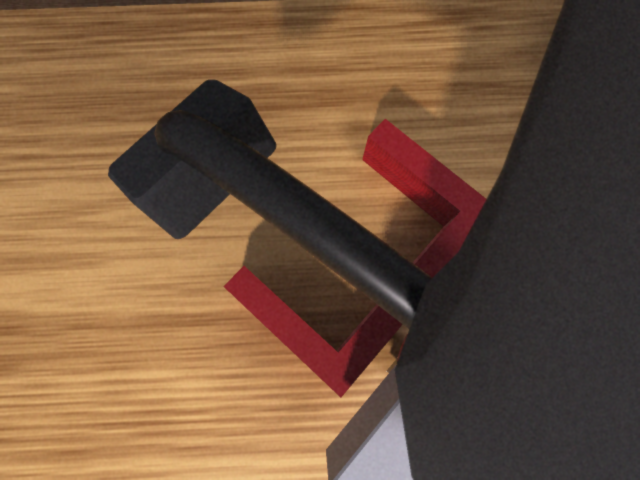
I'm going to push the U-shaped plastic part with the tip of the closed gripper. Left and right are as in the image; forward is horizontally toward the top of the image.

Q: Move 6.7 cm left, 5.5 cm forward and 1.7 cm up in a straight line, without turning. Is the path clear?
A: No
